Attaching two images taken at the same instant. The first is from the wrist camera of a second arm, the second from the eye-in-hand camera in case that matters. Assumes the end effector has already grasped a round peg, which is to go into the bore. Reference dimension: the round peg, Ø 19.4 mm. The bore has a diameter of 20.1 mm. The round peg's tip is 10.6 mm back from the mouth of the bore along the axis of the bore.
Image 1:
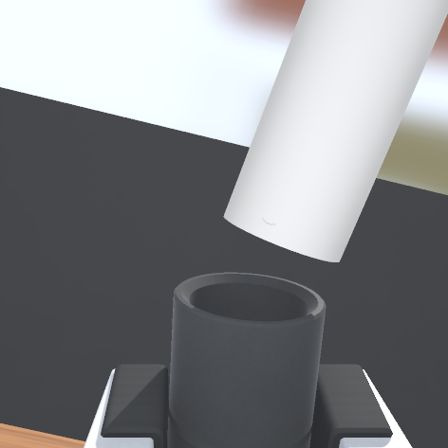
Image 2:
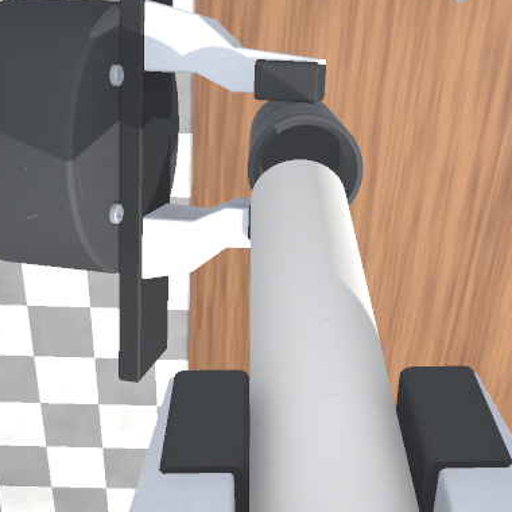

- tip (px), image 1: [280, 237]
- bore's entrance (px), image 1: [248, 294]
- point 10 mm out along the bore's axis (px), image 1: [253, 236]
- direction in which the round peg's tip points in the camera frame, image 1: [-0.34, 0.92, 0.18]
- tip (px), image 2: [298, 201]
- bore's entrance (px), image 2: [305, 171]
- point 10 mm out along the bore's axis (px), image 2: [309, 181]
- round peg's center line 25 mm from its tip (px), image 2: [306, 278]
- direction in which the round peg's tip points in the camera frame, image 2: [-0.03, -0.52, 0.85]
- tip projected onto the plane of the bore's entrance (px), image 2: [295, 189]
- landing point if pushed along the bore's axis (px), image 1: [274, 299]

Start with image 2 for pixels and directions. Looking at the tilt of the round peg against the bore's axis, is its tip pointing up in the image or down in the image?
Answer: up

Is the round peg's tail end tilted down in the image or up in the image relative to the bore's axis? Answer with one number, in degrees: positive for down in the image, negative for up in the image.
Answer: 17.1

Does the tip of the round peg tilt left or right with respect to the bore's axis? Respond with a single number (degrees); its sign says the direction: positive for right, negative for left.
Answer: -0.3

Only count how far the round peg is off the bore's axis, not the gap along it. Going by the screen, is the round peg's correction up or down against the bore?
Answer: The correction is up on the screen.

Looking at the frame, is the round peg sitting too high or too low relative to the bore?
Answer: Too low
